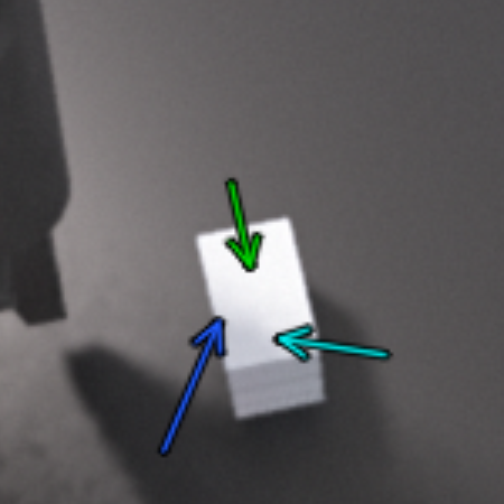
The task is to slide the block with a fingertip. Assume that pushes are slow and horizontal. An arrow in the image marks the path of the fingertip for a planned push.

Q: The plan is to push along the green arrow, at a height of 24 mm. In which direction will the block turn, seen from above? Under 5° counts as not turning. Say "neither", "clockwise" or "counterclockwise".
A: neither

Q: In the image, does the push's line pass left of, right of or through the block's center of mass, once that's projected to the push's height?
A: Through it

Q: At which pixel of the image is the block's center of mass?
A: (261, 319)

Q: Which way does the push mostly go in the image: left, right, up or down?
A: down

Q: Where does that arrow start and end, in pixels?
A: From (231, 182) to (250, 265)
